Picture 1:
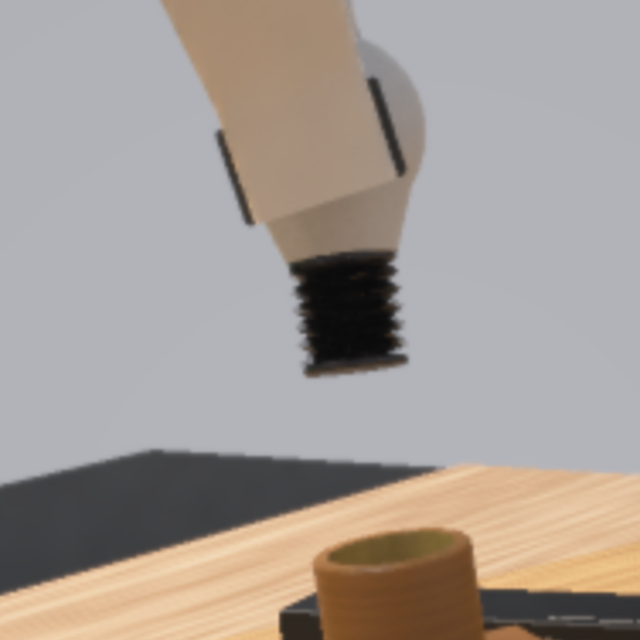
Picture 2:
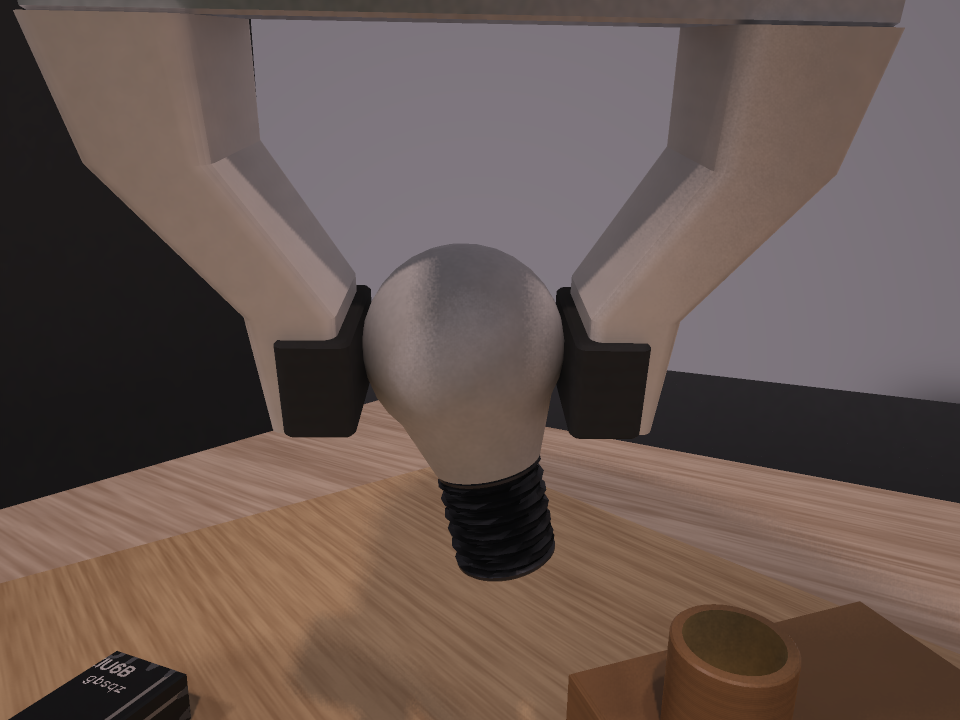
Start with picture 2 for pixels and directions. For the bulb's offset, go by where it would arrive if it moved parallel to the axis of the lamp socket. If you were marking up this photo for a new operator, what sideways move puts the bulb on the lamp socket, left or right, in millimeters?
Right, 38.7 mm

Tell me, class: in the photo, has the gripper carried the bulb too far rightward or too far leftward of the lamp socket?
It has carried it too far leftward.

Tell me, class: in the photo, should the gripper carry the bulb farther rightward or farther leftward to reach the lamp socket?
It should carry it farther rightward.

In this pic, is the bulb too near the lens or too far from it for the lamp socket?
Too near

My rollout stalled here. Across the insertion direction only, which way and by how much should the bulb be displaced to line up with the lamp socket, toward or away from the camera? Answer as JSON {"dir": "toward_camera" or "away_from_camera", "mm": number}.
{"dir": "away_from_camera", "mm": 13.4}

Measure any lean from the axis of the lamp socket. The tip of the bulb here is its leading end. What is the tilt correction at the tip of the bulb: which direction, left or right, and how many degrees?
Left, 11.5°
